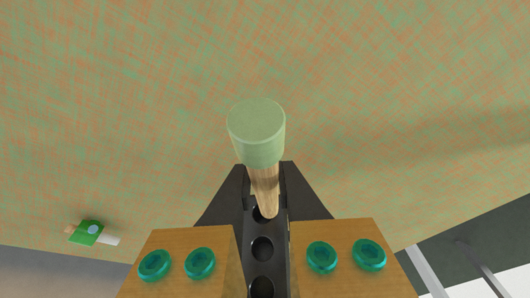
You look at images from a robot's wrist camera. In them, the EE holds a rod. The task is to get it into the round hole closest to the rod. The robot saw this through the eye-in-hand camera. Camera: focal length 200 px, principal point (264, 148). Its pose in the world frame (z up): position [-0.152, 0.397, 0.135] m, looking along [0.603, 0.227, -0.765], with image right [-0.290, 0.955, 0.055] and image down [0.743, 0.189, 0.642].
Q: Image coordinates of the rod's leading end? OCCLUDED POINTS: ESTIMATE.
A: (269, 209)

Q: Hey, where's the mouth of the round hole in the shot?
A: (262, 212)

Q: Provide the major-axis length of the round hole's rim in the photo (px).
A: 21 px

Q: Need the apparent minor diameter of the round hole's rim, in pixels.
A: 20 px

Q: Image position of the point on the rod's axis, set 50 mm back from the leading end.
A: (264, 178)

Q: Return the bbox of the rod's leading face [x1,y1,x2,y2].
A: [261, 201, 277, 217]

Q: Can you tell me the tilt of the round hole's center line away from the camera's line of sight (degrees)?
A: 14 deg

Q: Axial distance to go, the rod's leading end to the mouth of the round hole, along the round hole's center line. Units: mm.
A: Can't tell exactly from nearly end-on: probably 0 to 5 mm. A look from the side would help.

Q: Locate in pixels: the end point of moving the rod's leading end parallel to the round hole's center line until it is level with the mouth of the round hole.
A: (269, 210)

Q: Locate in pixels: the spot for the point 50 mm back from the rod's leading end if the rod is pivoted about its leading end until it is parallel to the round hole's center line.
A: (267, 176)

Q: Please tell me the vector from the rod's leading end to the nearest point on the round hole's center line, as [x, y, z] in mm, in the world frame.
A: [1.8, -3.9, 1.1]

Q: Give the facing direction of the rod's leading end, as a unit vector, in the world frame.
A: [0.88, 0.34, -0.33]

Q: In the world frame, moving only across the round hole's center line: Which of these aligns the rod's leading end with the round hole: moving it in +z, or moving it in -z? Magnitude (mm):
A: +z, 1.1 mm

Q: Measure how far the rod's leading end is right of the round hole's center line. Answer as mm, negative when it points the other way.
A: 4.2

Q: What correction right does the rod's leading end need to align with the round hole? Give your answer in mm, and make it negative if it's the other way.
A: -4.2

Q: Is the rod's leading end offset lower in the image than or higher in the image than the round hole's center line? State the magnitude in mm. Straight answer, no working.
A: Higher, 1.4 mm

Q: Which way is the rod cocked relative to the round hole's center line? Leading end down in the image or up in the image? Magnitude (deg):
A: Up, 1 deg

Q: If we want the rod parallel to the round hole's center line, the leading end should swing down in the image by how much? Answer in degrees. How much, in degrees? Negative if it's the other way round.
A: 1

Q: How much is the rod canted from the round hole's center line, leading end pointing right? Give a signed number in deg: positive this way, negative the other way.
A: 1
